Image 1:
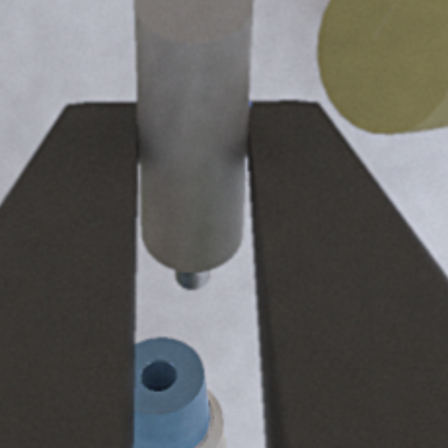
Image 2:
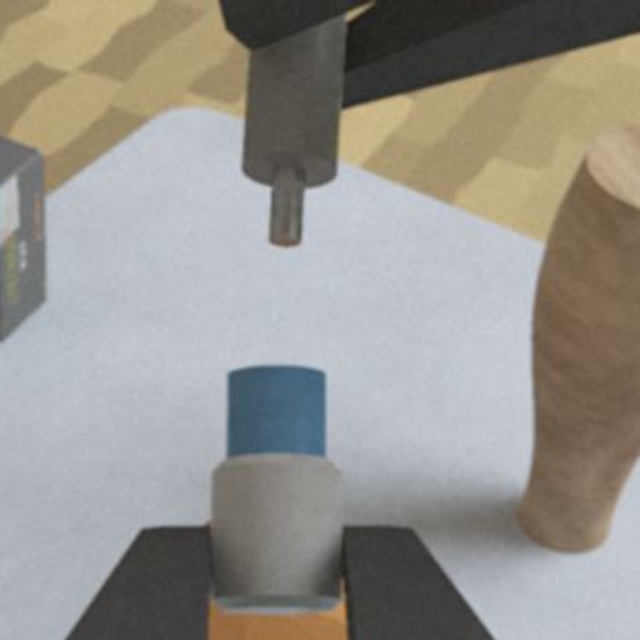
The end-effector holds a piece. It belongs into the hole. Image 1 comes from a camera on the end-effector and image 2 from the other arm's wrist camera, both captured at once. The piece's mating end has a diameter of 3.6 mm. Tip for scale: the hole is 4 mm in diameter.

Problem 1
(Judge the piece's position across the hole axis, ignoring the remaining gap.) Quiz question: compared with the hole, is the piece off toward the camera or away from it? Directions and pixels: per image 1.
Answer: Away from it
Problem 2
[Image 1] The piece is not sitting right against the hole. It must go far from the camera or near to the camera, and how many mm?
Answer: Near to the camera, by 1 mm.
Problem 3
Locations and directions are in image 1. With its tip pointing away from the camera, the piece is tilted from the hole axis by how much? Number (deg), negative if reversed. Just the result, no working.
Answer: 2
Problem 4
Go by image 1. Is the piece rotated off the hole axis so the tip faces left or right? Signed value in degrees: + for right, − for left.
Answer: -4
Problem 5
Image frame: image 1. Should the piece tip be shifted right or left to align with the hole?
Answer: Left
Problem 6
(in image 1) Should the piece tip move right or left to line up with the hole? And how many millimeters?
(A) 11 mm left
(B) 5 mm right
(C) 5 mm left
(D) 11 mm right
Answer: C
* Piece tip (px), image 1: [192, 276]
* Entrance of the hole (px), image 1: [158, 375]
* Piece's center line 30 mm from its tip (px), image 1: [193, 85]
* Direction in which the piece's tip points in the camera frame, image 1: [0.01, 0.67, 0.74]
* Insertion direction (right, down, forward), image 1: [0.09, 0.69, 0.72]
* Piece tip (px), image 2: [284, 242]
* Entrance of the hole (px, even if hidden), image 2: [276, 375]
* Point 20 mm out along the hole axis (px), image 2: [276, 185]
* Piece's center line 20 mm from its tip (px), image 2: [295, 66]
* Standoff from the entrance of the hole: 16 mm
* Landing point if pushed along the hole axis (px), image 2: [285, 385]
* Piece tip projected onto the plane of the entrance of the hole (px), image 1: [202, 360]
